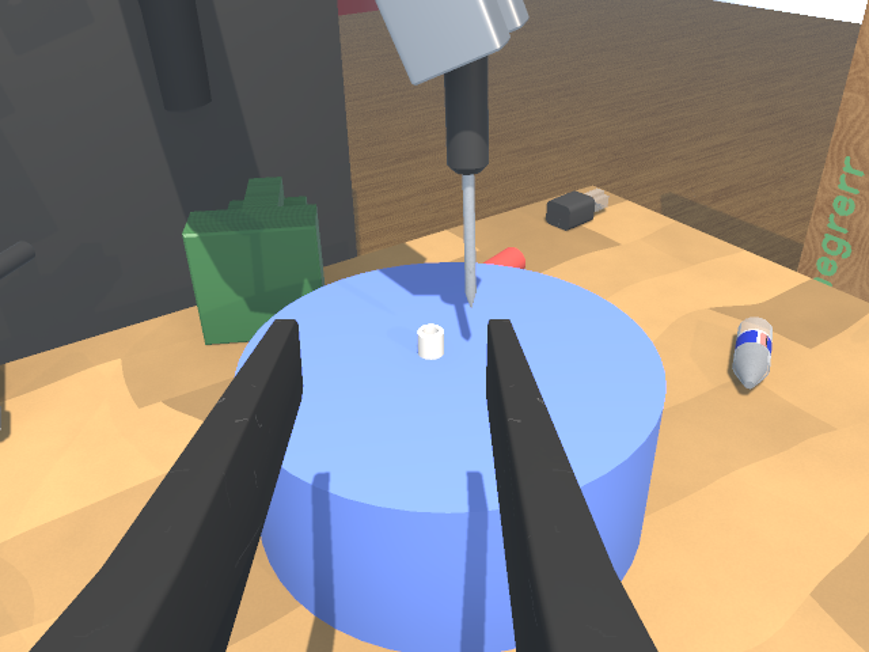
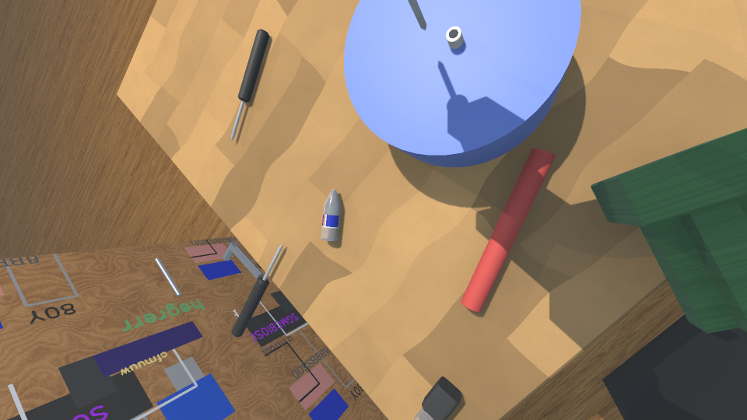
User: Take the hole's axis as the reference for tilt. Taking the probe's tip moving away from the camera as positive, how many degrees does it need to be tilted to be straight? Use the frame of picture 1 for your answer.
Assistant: 6°

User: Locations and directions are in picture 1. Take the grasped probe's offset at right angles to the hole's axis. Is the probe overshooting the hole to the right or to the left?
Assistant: right

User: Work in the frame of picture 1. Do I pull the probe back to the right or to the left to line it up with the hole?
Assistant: left

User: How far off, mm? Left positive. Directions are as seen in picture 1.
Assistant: -11.7 mm

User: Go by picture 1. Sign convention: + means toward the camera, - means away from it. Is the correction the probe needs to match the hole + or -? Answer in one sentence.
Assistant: The correction is -.
